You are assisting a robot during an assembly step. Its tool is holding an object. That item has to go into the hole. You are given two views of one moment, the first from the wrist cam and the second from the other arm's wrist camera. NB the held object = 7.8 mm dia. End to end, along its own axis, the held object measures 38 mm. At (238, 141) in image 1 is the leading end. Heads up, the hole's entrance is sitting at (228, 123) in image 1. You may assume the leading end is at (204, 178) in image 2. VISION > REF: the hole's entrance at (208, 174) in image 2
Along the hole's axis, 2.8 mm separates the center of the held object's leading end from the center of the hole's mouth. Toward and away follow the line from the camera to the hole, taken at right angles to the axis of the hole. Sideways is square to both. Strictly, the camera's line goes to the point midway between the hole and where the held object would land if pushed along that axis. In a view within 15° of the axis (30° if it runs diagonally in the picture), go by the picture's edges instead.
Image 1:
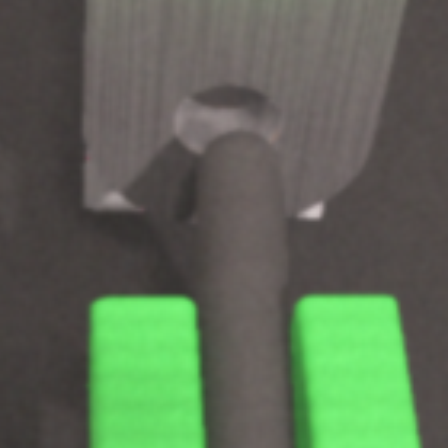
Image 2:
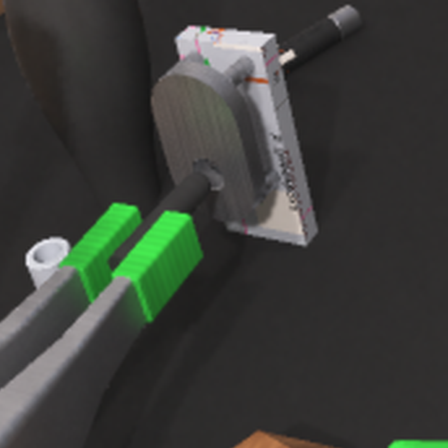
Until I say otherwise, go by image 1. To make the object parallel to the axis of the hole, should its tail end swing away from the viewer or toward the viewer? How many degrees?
0.0°
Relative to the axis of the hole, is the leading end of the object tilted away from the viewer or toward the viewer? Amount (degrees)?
0.0°
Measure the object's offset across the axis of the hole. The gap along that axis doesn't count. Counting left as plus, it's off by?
-1 mm
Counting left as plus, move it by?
1 mm
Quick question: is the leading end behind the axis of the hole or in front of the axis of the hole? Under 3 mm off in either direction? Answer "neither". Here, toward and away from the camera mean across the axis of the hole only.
neither
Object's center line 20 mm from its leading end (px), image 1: (243, 323)
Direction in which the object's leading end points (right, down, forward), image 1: [0.05, -0.73, 0.68]
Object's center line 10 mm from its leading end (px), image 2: (183, 200)
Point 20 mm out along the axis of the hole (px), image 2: (166, 218)
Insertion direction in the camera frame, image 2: [0.37, -0.63, 0.68]
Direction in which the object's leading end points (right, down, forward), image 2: [0.37, -0.63, 0.68]
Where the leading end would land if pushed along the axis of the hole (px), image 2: (210, 172)
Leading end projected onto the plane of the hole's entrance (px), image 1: (237, 118)
